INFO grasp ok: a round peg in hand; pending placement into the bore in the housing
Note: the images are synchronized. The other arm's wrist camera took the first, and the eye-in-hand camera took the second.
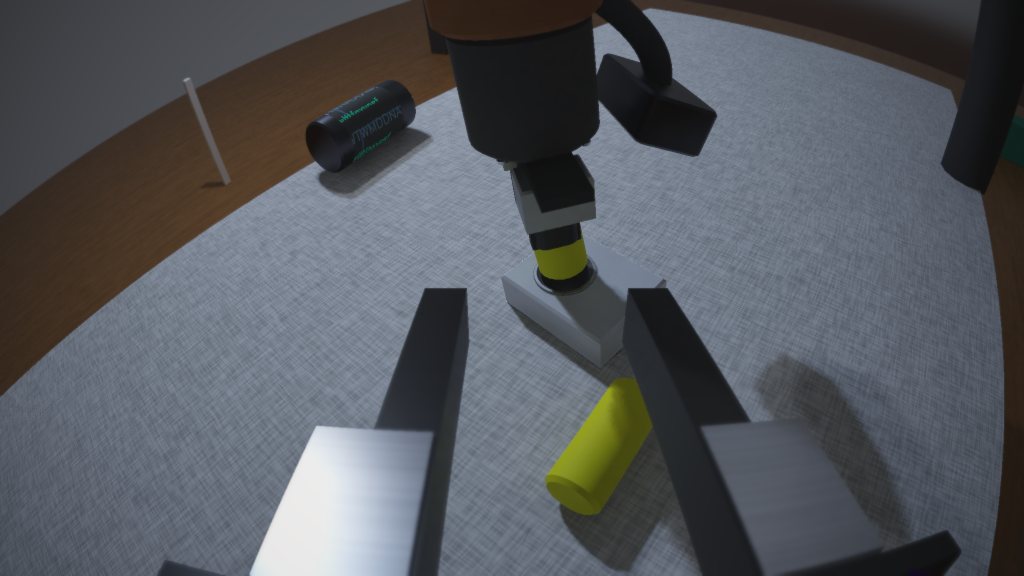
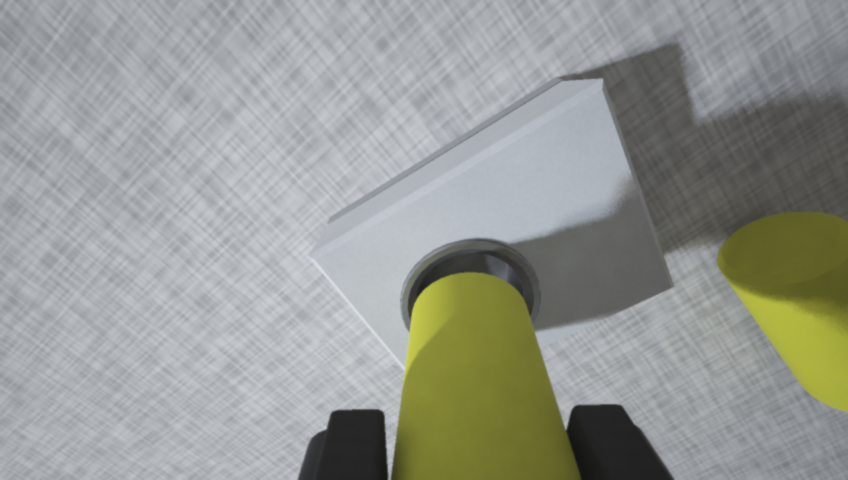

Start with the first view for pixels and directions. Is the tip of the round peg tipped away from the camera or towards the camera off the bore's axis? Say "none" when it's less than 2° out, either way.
Towards
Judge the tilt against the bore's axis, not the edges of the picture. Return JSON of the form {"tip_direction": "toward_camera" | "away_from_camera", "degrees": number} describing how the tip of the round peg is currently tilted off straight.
{"tip_direction": "toward_camera", "degrees": 3}
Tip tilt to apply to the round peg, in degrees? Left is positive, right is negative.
+6°
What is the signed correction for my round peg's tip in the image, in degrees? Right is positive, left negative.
-6°
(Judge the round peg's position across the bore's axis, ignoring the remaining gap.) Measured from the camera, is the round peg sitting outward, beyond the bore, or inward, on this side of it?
Outward
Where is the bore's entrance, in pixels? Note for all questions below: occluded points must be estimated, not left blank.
(564,270)
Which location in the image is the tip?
(563,265)
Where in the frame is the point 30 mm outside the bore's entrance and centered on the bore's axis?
(560,227)
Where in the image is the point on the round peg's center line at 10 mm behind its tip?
(560,250)
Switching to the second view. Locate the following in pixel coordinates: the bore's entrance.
(470,306)
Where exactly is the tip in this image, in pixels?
(468,314)
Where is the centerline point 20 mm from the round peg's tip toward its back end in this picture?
(475,387)
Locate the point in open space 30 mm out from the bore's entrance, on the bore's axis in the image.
(498,413)
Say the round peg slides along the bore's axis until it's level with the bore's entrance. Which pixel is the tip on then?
(466,306)
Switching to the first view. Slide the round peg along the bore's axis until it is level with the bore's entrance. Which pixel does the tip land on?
(564,269)
